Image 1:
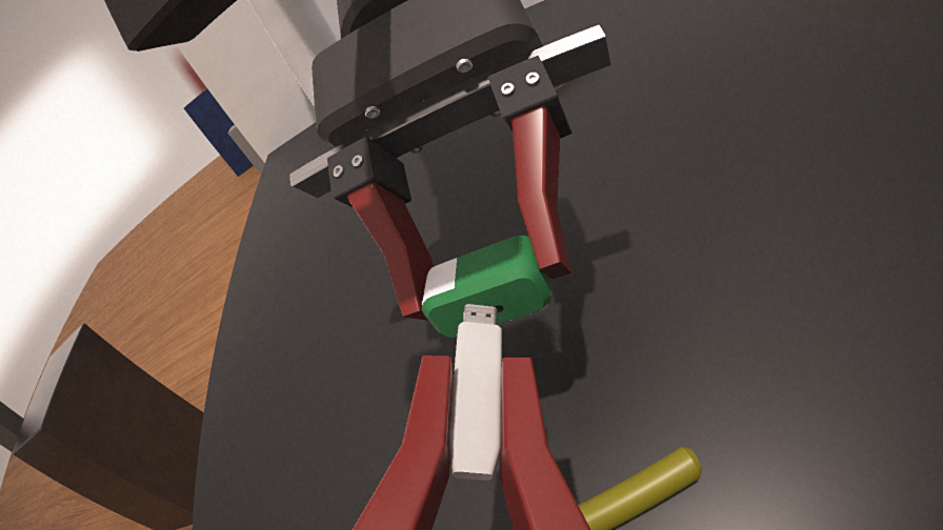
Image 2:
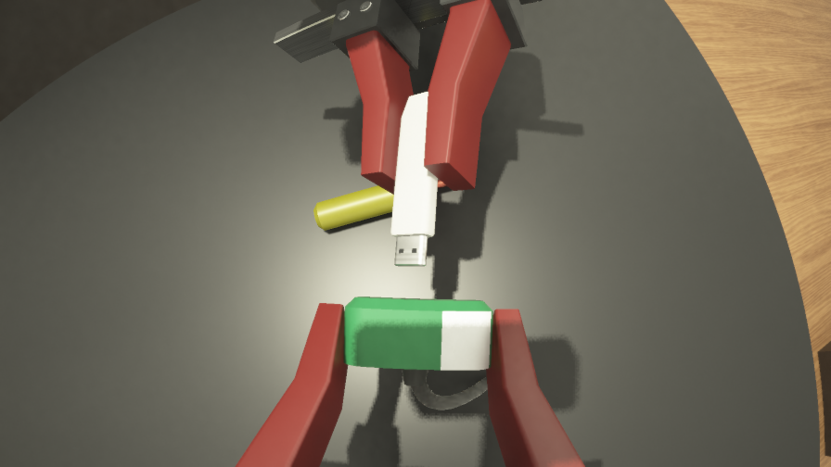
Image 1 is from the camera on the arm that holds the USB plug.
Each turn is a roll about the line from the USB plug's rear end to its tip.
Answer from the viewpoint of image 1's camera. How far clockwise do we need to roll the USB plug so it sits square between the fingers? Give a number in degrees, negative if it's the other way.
-6
